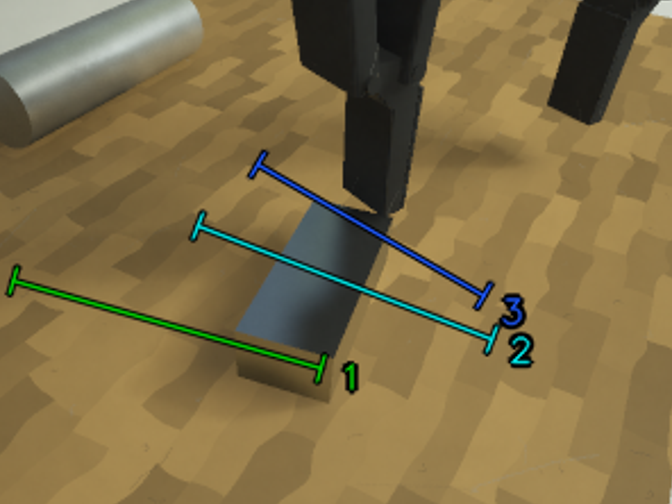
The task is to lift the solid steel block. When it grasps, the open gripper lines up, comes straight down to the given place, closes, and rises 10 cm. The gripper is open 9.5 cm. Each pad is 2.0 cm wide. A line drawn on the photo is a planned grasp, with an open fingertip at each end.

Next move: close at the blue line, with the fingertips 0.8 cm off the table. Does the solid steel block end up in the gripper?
No
